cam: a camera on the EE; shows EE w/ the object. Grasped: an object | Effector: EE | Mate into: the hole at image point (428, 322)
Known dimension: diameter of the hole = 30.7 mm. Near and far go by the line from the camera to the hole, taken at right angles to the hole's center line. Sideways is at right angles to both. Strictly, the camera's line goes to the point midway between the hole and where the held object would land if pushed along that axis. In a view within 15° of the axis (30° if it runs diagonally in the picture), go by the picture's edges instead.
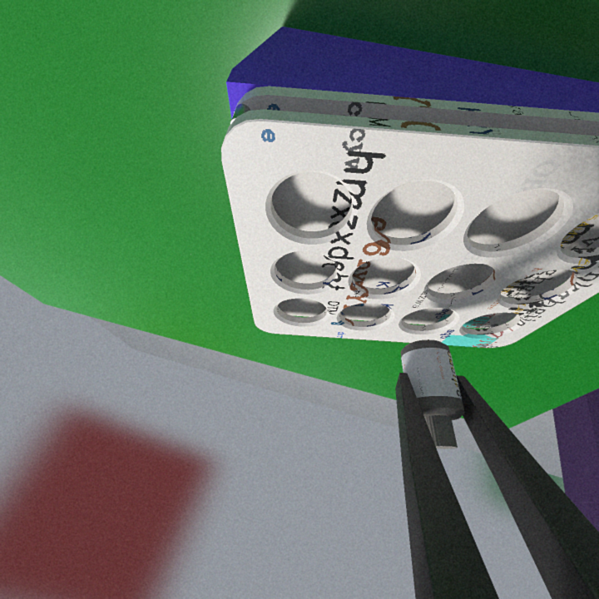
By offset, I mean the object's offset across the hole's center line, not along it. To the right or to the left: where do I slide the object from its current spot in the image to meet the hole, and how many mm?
To the right, 4.8 mm

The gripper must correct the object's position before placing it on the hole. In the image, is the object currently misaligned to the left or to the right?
To the left

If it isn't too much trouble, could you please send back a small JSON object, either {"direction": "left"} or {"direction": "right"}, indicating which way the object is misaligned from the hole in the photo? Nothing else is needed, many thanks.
{"direction": "left"}

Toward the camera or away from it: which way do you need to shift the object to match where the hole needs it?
Away

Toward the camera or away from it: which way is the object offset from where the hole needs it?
Toward

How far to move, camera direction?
19.4 mm away from the camera.
